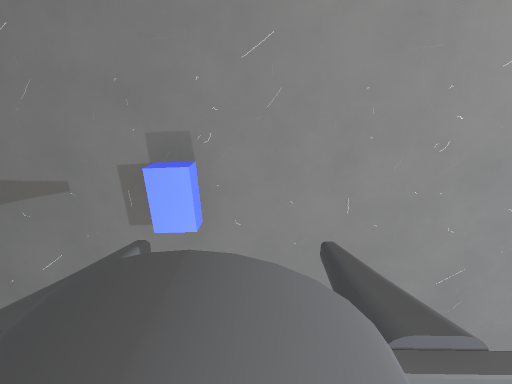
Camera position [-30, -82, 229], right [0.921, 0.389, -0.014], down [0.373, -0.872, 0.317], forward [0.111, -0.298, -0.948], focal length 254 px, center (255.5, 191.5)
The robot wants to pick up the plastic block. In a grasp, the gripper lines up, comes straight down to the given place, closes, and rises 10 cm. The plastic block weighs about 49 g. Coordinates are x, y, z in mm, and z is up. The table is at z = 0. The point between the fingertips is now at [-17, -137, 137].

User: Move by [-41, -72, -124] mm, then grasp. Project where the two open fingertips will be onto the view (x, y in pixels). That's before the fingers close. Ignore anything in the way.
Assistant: [142, 225] and [216, 225]

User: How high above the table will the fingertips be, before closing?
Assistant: 13 mm

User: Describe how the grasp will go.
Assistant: It's held firmly, and lifts cleanly.

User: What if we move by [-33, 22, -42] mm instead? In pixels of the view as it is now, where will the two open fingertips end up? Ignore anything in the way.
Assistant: [134, 153] and [267, 153]

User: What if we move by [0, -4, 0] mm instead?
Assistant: [147, 256] and [315, 258]

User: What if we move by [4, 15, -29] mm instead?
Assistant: [189, 197] and [329, 198]

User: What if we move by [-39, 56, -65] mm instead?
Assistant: [157, 88] and [280, 88]
